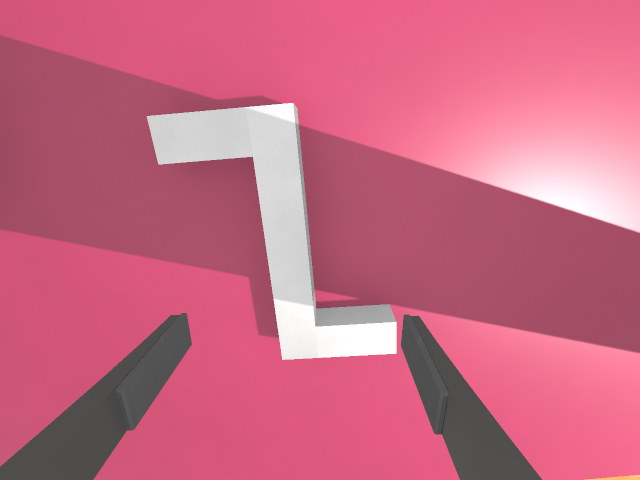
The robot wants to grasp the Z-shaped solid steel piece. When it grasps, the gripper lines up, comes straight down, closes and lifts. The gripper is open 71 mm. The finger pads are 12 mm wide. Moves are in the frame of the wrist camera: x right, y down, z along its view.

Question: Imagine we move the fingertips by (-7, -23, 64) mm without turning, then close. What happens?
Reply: It's held firmly, and lifts cleanly.

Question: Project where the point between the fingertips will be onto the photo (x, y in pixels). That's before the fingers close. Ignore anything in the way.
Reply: (293, 252)

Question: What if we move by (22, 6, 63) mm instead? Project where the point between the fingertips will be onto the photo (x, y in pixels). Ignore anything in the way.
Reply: (345, 305)

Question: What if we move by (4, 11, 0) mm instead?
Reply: (308, 363)

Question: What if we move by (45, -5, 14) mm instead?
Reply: (415, 306)

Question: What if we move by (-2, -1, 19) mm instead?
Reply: (293, 312)

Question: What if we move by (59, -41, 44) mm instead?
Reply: (423, 216)

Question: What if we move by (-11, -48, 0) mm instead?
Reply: (263, 186)

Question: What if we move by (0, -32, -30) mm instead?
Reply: (284, 231)

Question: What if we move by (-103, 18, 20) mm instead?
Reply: (44, 357)
